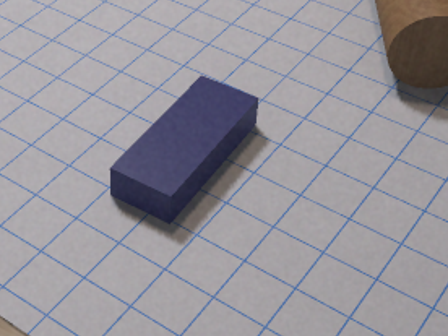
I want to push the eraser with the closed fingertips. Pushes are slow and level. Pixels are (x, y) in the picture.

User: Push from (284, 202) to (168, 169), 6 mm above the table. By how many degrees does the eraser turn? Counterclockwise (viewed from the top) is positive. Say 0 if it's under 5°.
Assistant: -24
